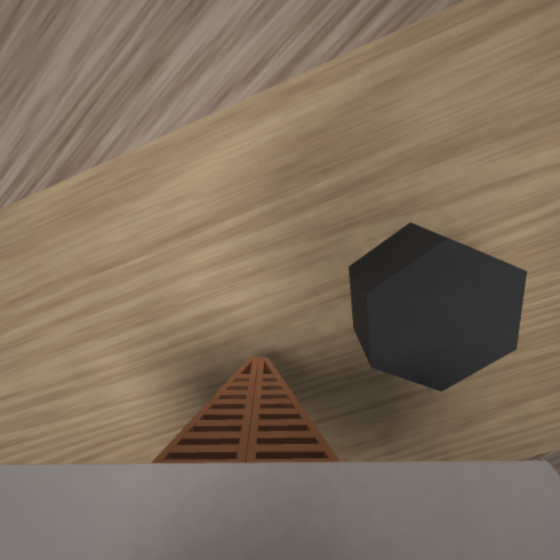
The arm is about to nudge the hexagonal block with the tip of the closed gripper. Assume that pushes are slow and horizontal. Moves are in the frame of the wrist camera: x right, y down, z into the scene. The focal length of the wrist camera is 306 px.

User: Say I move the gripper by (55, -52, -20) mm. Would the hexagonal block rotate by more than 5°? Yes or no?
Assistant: Yes

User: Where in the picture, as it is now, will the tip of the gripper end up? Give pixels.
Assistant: (407, 240)
